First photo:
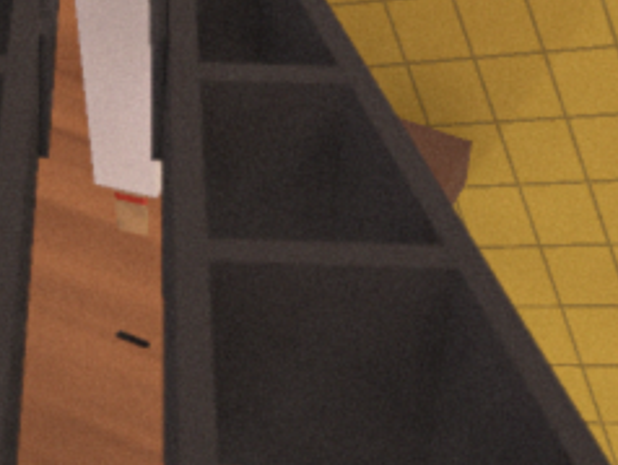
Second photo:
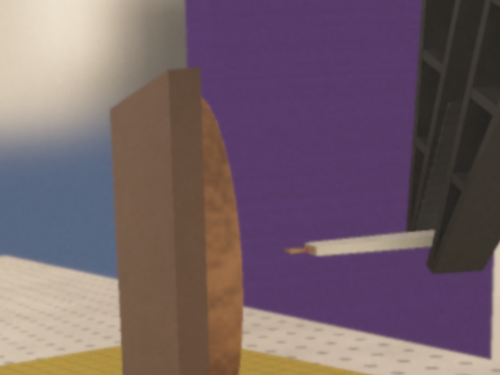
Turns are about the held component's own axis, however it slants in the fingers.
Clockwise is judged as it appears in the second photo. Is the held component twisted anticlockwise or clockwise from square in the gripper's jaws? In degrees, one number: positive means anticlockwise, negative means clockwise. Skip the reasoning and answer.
23
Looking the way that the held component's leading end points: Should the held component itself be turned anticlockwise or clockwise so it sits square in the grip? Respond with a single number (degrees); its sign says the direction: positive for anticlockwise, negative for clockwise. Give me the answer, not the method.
23
